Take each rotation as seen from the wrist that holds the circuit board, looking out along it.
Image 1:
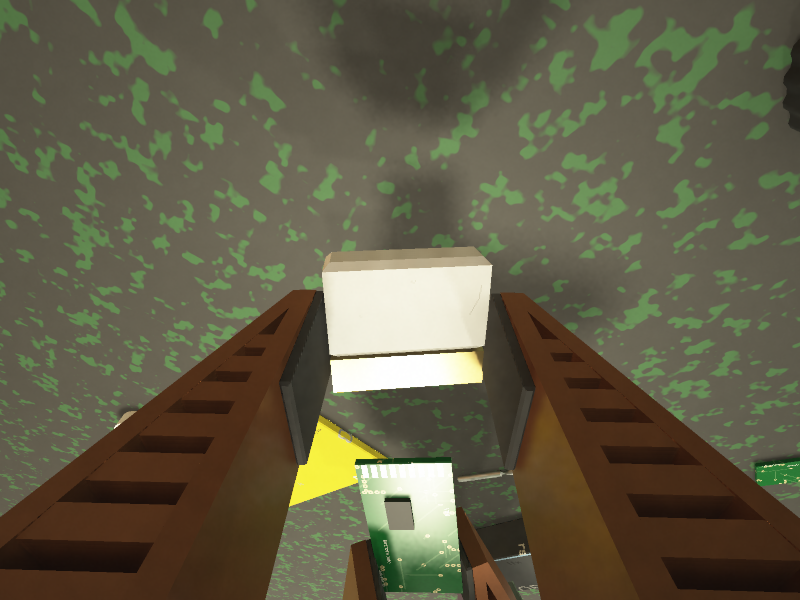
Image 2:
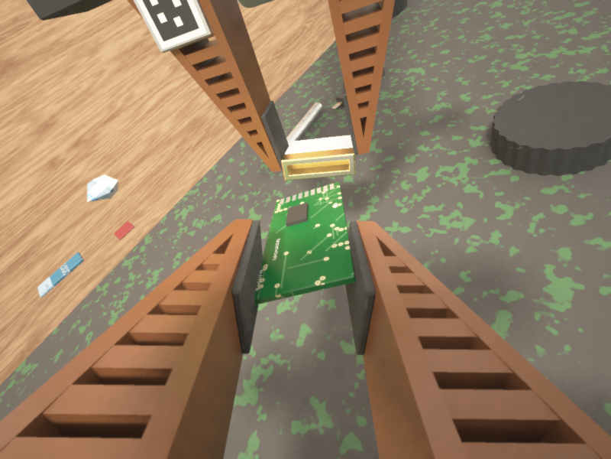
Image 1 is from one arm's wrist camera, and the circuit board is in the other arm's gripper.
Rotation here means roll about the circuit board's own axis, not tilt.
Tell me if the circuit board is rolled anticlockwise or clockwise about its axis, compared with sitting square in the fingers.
Anticlockwise
